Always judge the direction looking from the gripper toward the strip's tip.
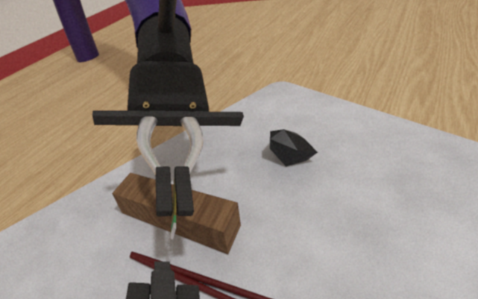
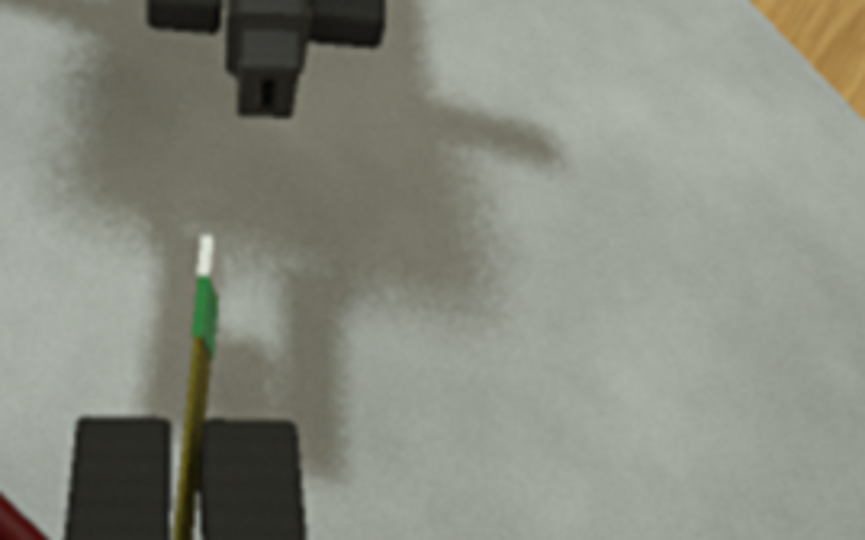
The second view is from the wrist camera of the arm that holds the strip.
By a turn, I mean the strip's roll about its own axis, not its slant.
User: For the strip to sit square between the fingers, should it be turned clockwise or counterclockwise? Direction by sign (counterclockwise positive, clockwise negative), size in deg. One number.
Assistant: -10
